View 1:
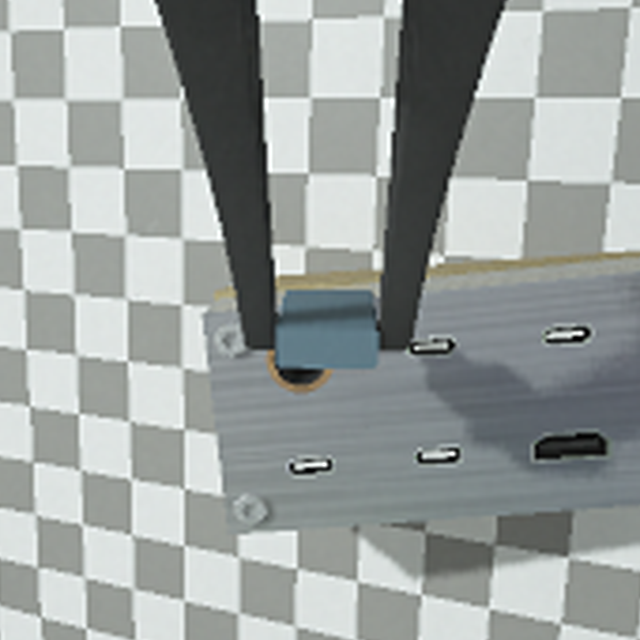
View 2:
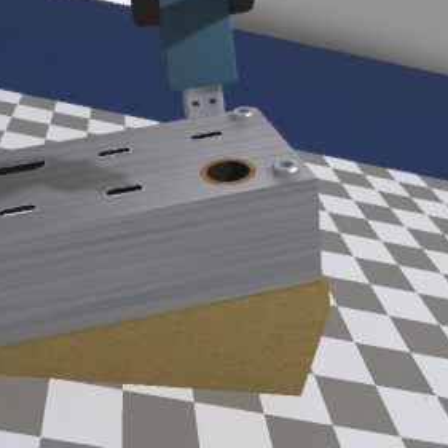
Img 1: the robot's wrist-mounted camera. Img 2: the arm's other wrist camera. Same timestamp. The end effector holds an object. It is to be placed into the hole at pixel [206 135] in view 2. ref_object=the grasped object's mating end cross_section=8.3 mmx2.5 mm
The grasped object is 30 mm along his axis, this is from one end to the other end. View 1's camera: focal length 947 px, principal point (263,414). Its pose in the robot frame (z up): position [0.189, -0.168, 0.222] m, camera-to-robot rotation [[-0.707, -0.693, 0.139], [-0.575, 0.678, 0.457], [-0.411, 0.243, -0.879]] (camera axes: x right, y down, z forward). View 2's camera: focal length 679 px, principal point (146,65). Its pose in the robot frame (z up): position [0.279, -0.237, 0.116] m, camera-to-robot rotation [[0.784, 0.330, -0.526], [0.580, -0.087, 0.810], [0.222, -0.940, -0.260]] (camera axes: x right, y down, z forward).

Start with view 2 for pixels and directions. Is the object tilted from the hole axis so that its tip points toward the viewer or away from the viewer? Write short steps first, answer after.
If it were straight, the object would be seen about 67° from end-on
It's seen about 75° from end-on
Its tail end leans 75 - 67 = 8° away from the viewer, so its tip points toward the viewer
Final answer: Toward

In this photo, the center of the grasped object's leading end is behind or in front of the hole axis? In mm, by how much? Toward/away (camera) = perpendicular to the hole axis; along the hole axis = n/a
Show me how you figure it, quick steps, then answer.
View 2: tip at (205,116), hole at (206,135)
View 1: tip at (328,296), hole at (310,466)
Let g be the gap along the axis, d the offset away from view 2's camera, and s the offset to the right in view 2
s ≈ 0.2 mm
In view 2 it looks 4.1 mm out along the axis: 0.91 g + 0.42 d = 4.1
In view 1 it looks -29.1 mm out along the axis: 0.28 g + 0.96 d = -29.1
Solving: g = 21.4 mm, d = -36.5 mm
Final answer: In front, 36.5 mm

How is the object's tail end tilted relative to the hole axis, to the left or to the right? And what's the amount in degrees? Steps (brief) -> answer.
Tip at (205,116)
20 mm back along its center line: (194,22)
If it were straight, that would be at (196,25)
The difference has a component of 1.8 px to the left
At about 4.92 px/mm, that's 1.8 / 4.92 = 0.4 mm
Its tail end leans asin(0.4 / 20) = 1° that way, so its tip points to the right
Final answer: Left, 1 degree
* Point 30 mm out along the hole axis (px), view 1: (305,516)
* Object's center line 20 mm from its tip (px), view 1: (327,328)
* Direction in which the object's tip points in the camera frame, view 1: [0.07, -0.36, 0.93]
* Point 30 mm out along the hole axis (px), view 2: (196,30)
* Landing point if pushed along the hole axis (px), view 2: (214,205)
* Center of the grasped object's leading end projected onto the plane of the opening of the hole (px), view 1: (330,284)

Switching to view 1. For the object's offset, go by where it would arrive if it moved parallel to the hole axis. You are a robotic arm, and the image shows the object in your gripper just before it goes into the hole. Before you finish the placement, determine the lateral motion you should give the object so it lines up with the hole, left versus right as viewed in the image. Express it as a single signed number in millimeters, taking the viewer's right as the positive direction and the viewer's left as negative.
-3.3 mm

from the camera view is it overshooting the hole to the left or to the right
to the right
